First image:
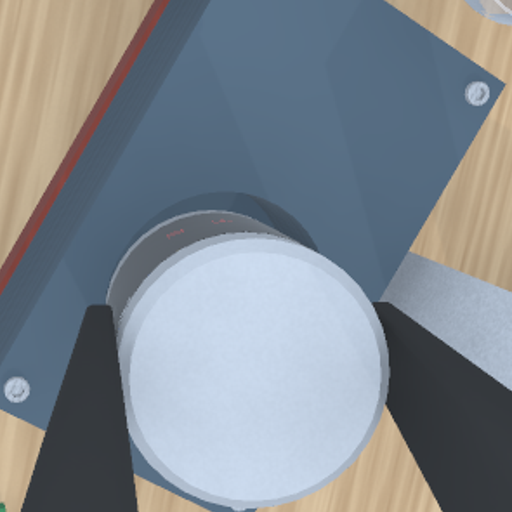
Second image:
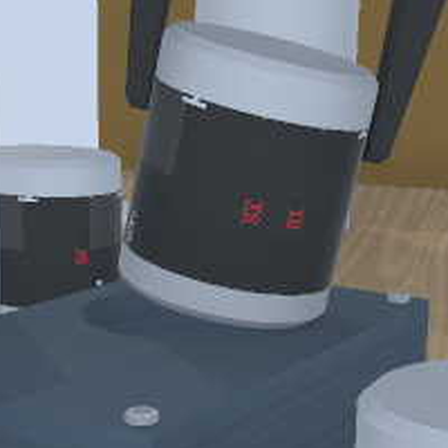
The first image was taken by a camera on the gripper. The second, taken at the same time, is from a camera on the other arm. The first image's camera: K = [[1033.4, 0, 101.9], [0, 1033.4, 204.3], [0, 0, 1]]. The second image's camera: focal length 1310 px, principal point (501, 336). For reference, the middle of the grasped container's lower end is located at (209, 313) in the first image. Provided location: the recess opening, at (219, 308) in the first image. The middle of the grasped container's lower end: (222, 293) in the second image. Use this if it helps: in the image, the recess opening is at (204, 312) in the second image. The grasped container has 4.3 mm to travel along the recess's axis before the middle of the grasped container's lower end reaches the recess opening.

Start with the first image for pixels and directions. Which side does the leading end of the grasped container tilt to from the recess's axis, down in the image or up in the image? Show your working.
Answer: Leading end at (209, 313)
50 mm back along its center line: (251, 371)
If it were straight, that would be at (305, 392)
The difference has a component of 23.2 px up in the image
At about 5.8 px/mm, that's 23.2 / 5.8 = 4.0 mm
Its back end leans asin(4.0 / 50) = 5° that way, so its leading end points down in the image
Final answer: Down
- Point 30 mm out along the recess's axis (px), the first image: (271, 348)
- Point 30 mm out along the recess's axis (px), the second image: (205, 174)
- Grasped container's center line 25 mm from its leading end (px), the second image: (246, 183)
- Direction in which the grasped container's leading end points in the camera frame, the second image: [-0.26, 0.93, 0.27]
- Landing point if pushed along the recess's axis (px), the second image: (221, 312)
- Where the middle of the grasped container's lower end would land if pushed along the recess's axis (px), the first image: (202, 308)
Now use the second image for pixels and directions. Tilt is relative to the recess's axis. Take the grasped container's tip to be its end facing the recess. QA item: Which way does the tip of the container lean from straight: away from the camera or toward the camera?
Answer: The tip leans 5° away from the camera.
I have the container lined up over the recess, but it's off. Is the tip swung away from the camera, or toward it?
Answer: Away from the camera.
